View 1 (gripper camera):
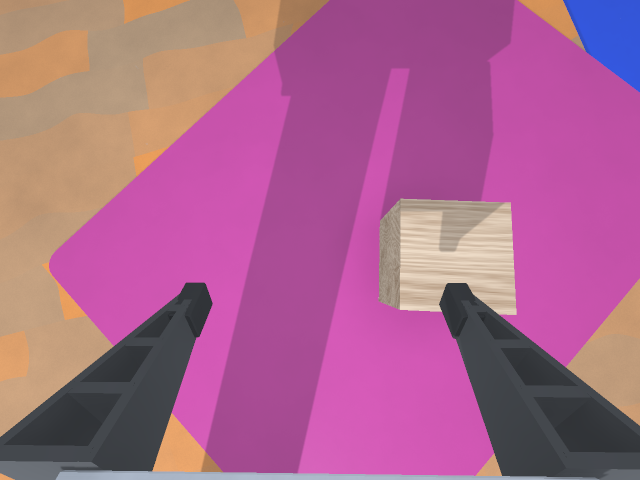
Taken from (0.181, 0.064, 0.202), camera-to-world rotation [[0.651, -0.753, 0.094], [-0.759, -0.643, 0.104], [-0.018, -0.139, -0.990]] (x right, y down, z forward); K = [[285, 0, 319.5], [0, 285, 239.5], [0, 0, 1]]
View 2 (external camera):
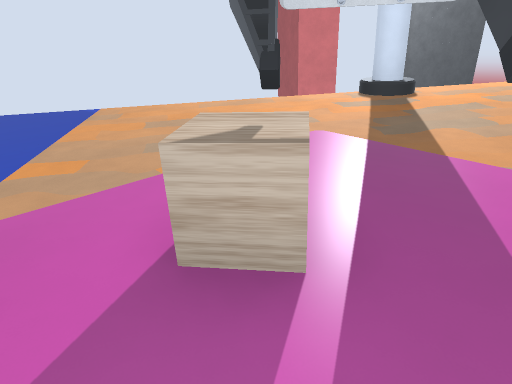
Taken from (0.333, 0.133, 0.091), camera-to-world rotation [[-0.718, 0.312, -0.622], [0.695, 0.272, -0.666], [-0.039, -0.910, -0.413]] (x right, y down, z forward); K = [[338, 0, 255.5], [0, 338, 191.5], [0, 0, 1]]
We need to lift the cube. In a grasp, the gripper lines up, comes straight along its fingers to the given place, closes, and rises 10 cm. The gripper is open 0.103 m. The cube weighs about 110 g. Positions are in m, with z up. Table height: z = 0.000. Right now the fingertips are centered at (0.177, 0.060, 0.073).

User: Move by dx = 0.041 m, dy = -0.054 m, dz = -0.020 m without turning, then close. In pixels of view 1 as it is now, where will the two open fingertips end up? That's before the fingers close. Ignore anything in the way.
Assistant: (357, 300) and (561, 301)

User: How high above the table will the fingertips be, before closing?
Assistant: 0.053 m

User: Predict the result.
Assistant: It's held firmly, and lifts cleanly.
